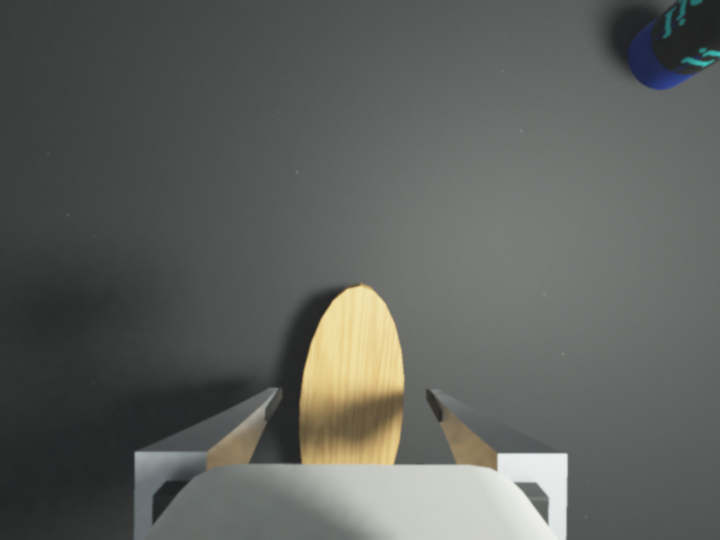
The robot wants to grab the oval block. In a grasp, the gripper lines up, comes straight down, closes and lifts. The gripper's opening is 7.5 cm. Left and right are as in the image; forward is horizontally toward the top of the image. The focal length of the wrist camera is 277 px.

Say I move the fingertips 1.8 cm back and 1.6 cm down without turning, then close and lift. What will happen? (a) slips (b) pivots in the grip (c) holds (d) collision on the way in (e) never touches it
c

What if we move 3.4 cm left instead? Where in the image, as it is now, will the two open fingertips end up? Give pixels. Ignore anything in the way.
(216, 392) and (361, 394)

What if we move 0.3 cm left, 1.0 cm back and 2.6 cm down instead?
(288, 390) and (410, 391)

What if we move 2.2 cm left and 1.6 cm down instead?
(252, 380) and (381, 381)
